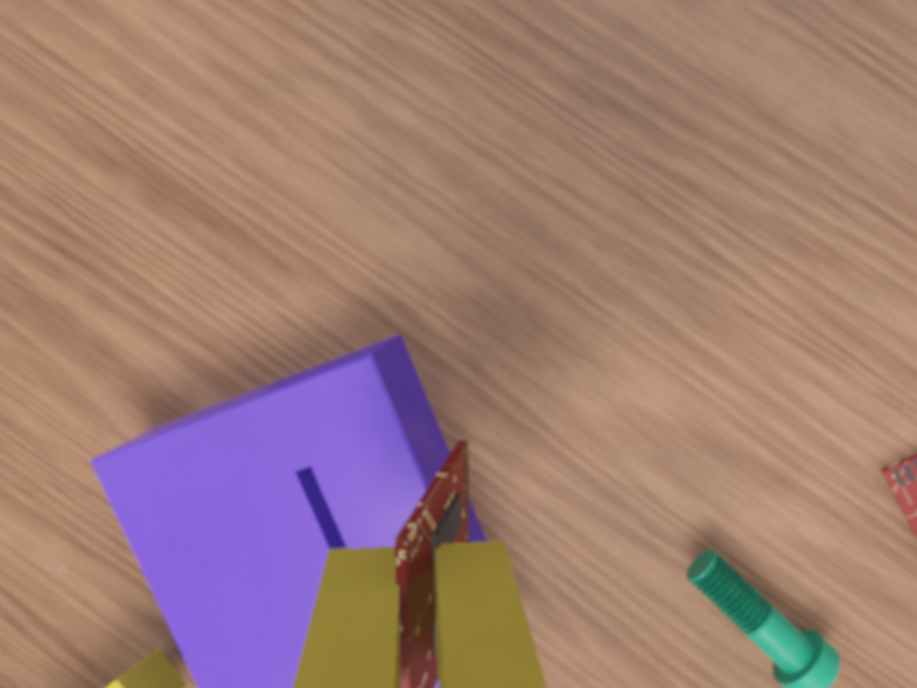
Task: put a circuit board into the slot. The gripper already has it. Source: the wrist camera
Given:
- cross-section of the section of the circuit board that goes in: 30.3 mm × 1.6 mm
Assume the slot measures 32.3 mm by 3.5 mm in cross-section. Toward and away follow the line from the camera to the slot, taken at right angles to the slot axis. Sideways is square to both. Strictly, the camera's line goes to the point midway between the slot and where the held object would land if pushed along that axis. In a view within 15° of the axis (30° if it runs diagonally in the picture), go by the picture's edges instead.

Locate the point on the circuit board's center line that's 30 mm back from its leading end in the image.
(416, 617)
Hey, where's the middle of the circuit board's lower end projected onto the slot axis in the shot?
(331, 553)
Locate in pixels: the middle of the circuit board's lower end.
(465, 520)
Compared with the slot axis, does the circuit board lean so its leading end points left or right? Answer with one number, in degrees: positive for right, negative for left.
0
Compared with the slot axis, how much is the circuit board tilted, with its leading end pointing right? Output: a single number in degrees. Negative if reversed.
0
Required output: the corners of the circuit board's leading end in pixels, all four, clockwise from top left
(459, 439), (468, 439), (470, 598), (461, 597)
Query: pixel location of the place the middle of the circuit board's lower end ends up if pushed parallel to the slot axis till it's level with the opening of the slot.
(468, 513)
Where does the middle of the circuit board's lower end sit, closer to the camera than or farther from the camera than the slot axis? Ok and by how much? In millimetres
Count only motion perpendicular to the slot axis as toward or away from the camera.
closer, 20.3 mm
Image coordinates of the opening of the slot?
(337, 546)
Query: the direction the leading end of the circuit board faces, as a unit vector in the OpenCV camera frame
[0.18, -0.21, 0.96]
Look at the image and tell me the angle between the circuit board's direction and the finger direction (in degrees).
17°
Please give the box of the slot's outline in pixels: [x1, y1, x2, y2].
[294, 465, 378, 623]
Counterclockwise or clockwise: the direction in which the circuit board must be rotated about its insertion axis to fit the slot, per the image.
counterclockwise
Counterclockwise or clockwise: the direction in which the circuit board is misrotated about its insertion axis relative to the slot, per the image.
clockwise
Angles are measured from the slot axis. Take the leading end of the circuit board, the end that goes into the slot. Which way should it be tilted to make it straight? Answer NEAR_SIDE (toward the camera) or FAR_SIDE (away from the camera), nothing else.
FAR_SIDE
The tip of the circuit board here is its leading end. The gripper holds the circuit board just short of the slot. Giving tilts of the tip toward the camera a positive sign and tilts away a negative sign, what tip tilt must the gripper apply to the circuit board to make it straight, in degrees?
-2°
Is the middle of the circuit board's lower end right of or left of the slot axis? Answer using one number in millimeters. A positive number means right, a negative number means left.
17.1
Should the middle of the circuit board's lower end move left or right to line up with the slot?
left
